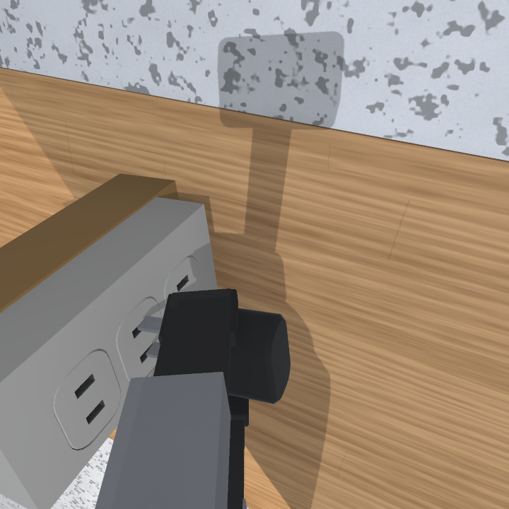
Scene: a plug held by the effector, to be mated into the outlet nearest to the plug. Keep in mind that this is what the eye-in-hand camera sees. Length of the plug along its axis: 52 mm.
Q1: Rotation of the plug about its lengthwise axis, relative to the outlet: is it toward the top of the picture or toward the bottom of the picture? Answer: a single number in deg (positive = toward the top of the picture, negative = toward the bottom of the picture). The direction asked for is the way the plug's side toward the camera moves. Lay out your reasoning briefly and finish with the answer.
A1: Across its tip, its midline runs from [141, 341] to [150, 330]
Matched to the outlet, that would run from [141, 341] to [150, 330]
So it's rolled about 0°
=> 0
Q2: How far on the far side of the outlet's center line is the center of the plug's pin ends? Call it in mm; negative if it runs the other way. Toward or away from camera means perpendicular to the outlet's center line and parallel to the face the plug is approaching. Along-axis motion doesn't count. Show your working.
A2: Tip at [145, 336], outlet at [143, 340]
Gap along the axis ≈ 3.4 mm
Pushed straight in, it lands at [138, 333]
Its miss has a component of 7.3 px nearer to the camera
Scale that way ≈ 1.55 px/mm
Offset = 7.3 / 1.55 = 4.7 mm
=> -4.7
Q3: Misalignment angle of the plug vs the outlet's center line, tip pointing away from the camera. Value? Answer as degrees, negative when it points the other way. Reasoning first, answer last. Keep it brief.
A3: If it were straight, the plug would be seen about 56° from end-on
It's seen about 58° from end-on
Its tail end leans 58 - 56 = 2° further from the camera, so its tip points nearer to the camera
=> -2
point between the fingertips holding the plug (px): [211, 339]
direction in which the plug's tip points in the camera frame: [-0.93, -0.09, 0.35]
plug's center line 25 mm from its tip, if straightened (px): [204, 353]
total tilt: 6°
